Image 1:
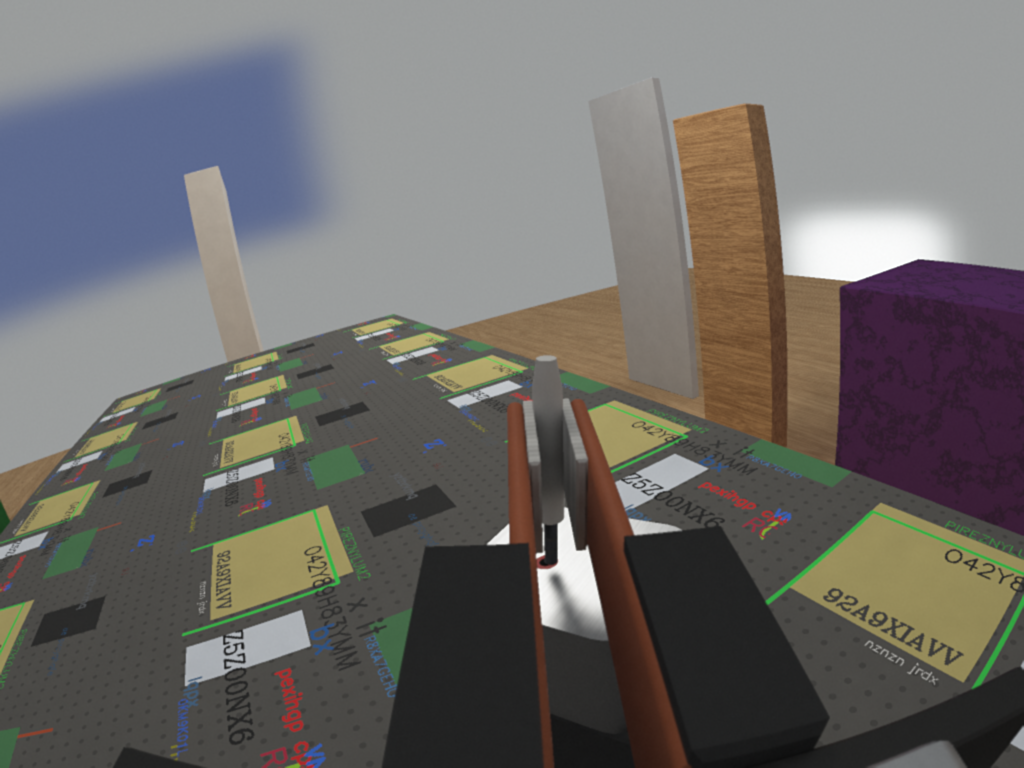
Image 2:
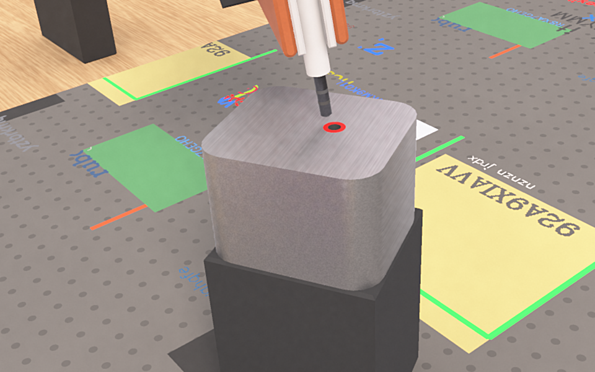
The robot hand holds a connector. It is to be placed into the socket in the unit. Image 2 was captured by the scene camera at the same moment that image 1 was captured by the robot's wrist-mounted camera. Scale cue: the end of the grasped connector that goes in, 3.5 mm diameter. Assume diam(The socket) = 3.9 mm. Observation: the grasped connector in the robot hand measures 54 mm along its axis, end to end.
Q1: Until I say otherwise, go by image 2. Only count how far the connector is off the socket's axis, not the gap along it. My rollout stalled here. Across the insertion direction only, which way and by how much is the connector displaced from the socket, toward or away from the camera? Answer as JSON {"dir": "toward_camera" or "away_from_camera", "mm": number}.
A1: {"dir": "away_from_camera", "mm": 3}

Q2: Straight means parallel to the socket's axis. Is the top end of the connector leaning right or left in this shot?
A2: Left.

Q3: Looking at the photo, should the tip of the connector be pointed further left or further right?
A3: It should be pointed further left.

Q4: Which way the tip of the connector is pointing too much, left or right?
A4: It points too much to the right.

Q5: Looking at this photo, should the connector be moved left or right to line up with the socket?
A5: It should be moved right.

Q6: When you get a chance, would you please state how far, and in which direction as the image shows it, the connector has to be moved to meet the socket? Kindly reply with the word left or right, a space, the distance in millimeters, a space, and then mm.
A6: right 2 mm
